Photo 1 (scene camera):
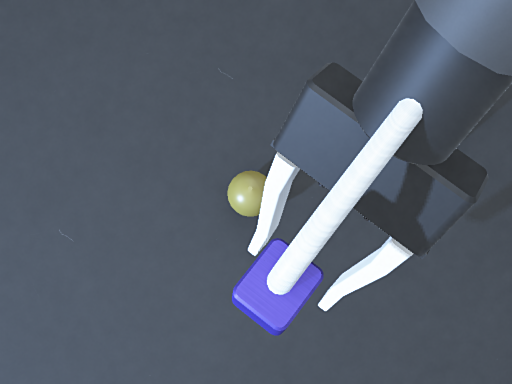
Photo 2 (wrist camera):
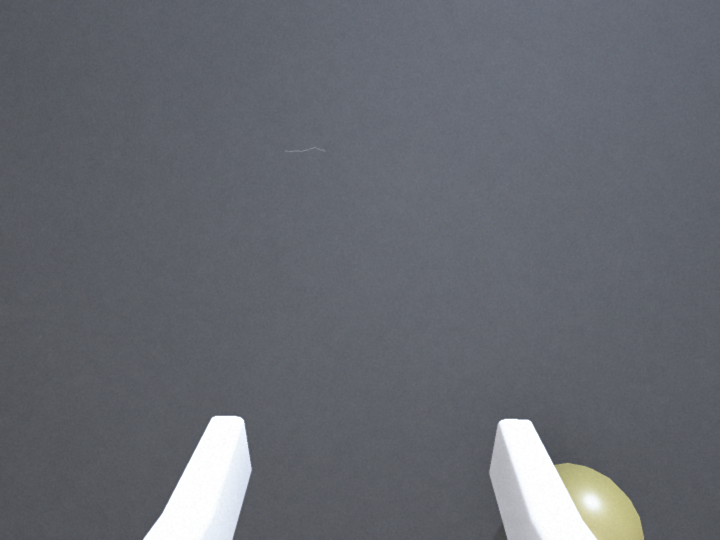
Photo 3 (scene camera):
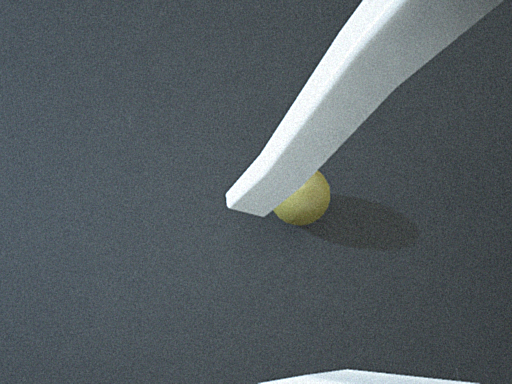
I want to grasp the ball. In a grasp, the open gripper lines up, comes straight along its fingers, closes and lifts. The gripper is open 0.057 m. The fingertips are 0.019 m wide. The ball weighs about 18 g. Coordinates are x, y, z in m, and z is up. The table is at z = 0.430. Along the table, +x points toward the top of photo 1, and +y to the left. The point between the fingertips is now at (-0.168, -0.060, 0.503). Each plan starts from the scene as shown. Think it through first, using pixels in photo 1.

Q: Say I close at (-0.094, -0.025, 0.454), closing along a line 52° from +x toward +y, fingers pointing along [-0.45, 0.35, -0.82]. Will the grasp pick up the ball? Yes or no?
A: Open fingertips: (220, 168) and (273, 209)
Their height above the table: 0.024 m
Way in: clear.
The fingers overlap it by 0.015 m from their tips.
Width at the pads: 0.037 m
Once gripped, the pads press on it about 15° from head-on.
Weight: about 18 g
Center of mass: (250, 193)
The pads can hold that.
Answer: Yes

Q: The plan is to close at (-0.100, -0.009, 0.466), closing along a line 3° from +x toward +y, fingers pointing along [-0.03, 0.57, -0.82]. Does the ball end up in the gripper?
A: Open fingertips: (225, 159) and (227, 227)
Their height above the table: 0.036 m
Way in: clear.
The fingers overlap it by 0.008 m from their tips.
They meet a corner or a slope.
That's too steep for friction to hold.
Answer: No.

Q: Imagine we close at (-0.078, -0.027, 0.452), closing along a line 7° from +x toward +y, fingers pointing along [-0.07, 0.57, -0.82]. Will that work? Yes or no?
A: Open fingertips: (245, 139) and (253, 204)
Their height above the table: 0.022 m
Way in: a finger hits the ball at (263, 200).
Answer: No

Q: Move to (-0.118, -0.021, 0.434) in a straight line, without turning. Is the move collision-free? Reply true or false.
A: Path of the gripper's tip: (292, 272) to (241, 221)
Height above the table: 0.073 m to 0.004 m
After 0.058 m, a finger hits the ball at (238, 205).
Answer: false

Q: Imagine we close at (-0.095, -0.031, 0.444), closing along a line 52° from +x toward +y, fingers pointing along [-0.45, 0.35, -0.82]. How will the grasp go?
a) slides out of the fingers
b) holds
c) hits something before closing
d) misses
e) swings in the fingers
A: Open fingertips: (227, 172) and (280, 212)
Their height above the table: 0.014 m
Way in: clear.
The fingers overlap it by 0.022 m from their tips.
Width at the pads: 0.038 m
Once gripped, the pads press on it head-on.
Weight: about 18 g
Center of mass: (250, 193)
The pads can hold that.
Answer: b

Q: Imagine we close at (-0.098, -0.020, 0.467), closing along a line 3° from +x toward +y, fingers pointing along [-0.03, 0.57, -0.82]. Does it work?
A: Open fingertips: (238, 156) and (241, 224)
Their height above the table: 0.037 m
Way in: clear.
The fingers overlap it by 0.008 m from their tips.
They meet a corner or a slope.
That's too steep for friction to hold.
Answer: No
